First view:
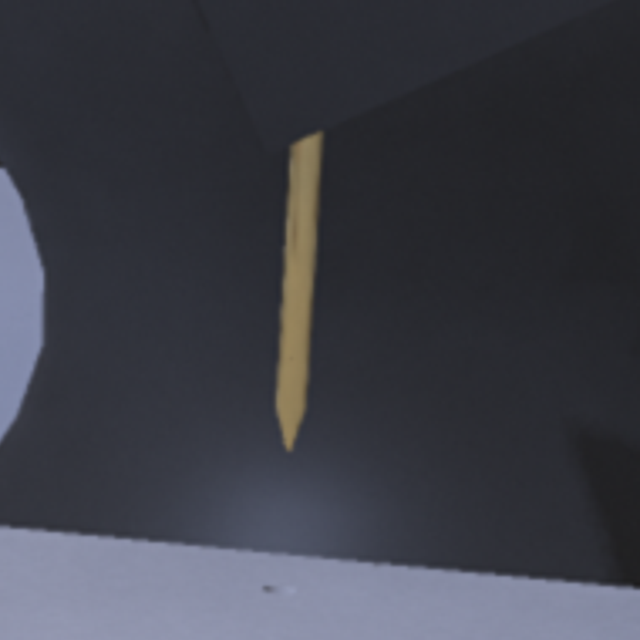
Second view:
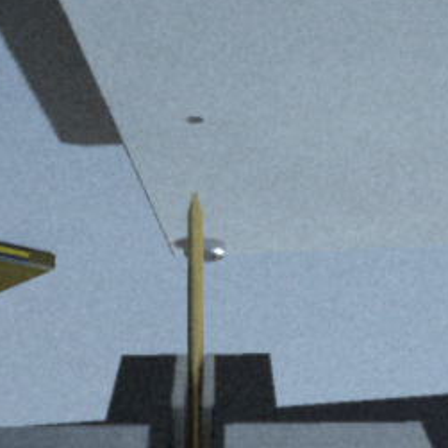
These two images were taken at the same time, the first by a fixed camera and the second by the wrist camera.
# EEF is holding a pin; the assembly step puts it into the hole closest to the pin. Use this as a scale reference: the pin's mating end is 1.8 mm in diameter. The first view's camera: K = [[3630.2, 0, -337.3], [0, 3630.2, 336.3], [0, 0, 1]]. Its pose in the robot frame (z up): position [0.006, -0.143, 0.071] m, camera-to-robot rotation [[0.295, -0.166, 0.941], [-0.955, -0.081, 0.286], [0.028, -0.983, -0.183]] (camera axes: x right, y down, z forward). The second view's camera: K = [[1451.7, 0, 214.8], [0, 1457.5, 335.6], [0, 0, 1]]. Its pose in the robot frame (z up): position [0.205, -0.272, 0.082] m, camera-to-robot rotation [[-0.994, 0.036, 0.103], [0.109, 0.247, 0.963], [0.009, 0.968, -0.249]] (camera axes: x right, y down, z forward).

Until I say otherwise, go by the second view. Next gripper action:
It's lined up and straight, so guide it straight in.
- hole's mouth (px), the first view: (280,589)
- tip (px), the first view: (288,449)
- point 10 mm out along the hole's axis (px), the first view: (290,430)
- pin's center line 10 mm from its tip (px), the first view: (298,287)
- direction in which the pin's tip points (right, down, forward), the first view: [-0.03, 0.98, 0.18]
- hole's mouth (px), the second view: (194,119)
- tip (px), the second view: (194,191)
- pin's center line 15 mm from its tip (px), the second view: (195,319)
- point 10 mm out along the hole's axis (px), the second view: (194,201)
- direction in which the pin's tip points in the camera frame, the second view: [-0.01, -0.97, 0.25]
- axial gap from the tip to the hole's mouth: 8.8 mm
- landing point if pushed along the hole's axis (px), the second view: (194,120)
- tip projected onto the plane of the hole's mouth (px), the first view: (280,589)
